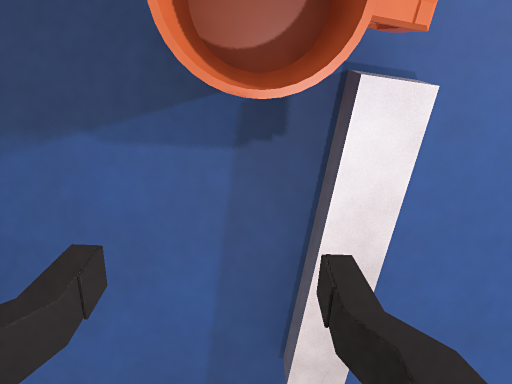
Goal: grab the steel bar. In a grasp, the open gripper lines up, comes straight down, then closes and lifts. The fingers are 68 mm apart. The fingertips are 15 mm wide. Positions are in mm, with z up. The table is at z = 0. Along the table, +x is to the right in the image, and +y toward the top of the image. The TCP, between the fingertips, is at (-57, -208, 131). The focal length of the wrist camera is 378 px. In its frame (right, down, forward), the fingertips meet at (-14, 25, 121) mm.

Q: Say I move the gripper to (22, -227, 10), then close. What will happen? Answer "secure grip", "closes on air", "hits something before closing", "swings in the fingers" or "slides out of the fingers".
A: swings in the fingers

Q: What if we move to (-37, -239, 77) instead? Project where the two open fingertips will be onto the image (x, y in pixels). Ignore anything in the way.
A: (197, 257) and (337, 263)

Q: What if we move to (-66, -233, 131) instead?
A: (90, 327) and (288, 334)
